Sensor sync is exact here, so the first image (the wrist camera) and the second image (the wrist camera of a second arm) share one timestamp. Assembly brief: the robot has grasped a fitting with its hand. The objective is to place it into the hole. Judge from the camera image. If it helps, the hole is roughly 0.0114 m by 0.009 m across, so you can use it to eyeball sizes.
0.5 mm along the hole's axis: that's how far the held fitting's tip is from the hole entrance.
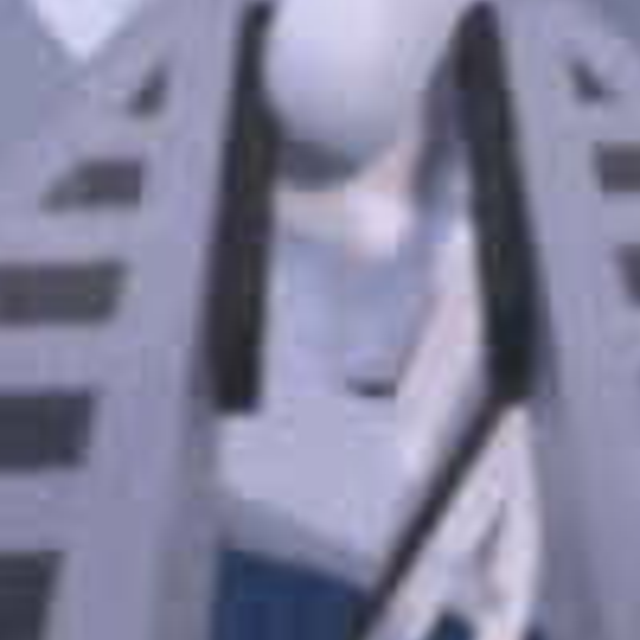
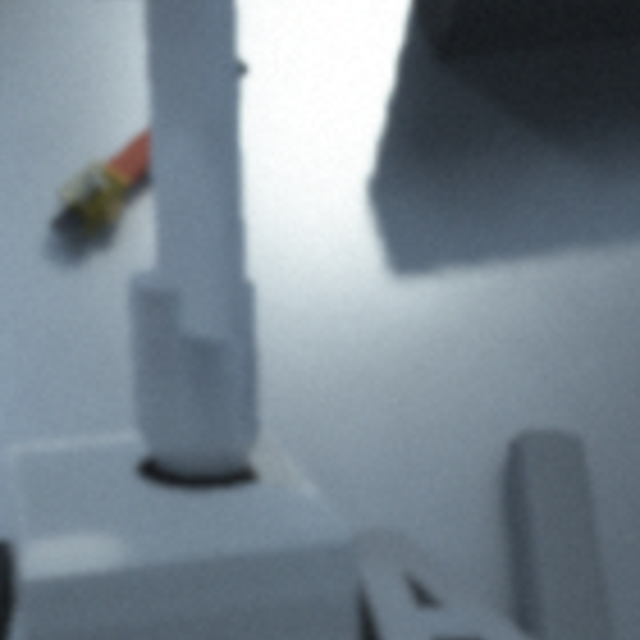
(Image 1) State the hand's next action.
It's lined up and straight, so guide it straight in.
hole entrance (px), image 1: [380, 327]
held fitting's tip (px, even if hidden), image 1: [381, 325]
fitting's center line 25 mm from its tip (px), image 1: [379, 218]
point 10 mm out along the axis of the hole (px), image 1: [380, 288]
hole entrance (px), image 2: [207, 465]
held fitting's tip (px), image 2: [207, 458]
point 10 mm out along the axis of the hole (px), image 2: [202, 342]
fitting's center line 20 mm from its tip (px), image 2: [197, 206]
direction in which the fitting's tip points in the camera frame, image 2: [0.04, 0.97, 0.22]
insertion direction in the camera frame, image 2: [0.04, 0.98, 0.22]
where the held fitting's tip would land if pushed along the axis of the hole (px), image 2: [208, 465]
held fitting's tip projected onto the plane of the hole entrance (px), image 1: [381, 327]

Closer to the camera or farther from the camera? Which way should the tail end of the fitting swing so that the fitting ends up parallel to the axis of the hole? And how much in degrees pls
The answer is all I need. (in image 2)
0°
